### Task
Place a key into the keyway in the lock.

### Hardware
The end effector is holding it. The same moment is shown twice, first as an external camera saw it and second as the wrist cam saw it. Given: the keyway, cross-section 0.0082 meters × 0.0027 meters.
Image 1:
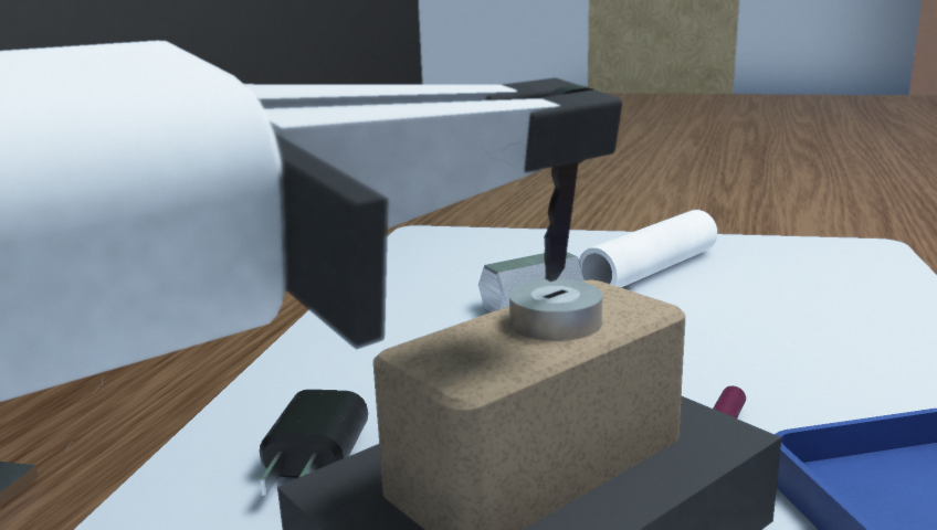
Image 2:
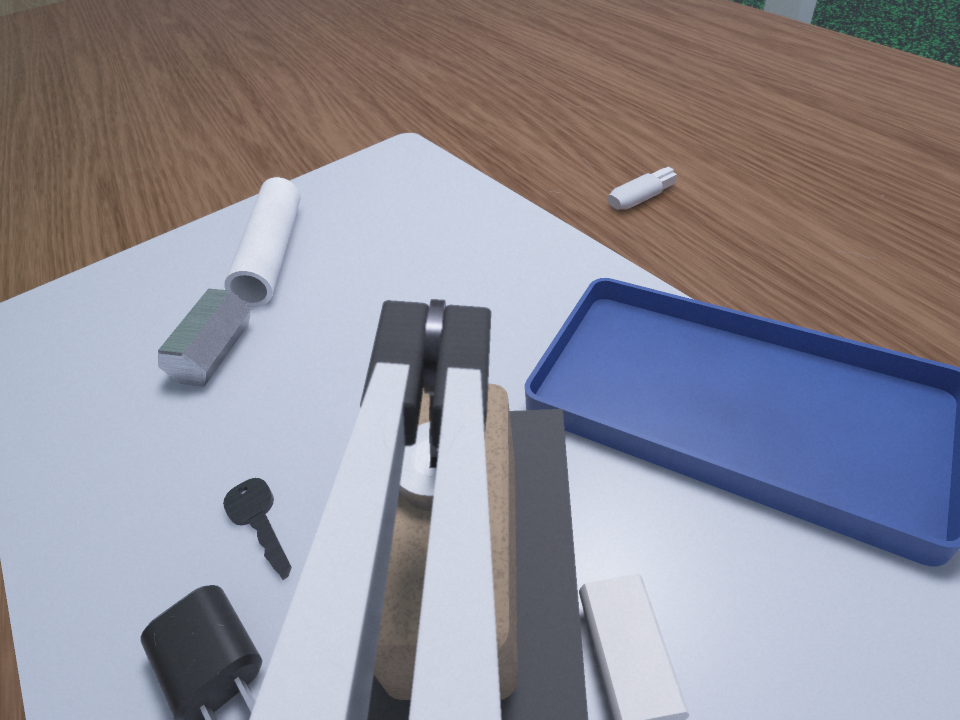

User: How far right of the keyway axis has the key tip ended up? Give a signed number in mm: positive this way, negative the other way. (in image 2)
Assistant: 0.0
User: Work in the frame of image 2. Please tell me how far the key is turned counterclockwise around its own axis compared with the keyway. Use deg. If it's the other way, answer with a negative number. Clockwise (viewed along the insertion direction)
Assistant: -1
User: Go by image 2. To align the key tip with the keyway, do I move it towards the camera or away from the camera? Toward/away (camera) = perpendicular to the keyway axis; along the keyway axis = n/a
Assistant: away
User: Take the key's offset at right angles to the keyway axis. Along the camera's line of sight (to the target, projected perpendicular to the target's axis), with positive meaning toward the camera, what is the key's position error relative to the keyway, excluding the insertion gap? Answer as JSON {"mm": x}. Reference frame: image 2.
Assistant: {"mm": 2.9}
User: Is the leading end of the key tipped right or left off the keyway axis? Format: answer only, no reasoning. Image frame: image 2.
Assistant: left
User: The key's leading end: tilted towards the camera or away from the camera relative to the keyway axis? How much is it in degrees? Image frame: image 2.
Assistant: away, 3 deg
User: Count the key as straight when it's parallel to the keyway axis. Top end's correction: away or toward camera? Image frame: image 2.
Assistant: away
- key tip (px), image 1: [550, 279]
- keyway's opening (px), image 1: [555, 294]
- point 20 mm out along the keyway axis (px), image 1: [555, 226]
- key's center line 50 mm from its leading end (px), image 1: [572, 102]
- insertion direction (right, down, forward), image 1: [0.03, 0.95, 0.32]
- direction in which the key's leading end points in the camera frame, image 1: [-0.07, 0.90, 0.43]
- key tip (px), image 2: [434, 453]
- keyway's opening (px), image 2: [434, 456]
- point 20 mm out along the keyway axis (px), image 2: [423, 414]
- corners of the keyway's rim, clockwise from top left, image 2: [431, 445], [440, 444], [438, 468], [429, 468]
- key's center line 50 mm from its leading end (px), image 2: [435, 327]
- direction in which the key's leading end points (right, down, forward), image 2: [-0.06, 0.68, 0.73]
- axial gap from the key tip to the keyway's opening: 5.4 mm
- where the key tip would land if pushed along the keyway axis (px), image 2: [436, 464]
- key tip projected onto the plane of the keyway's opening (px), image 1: [550, 297]
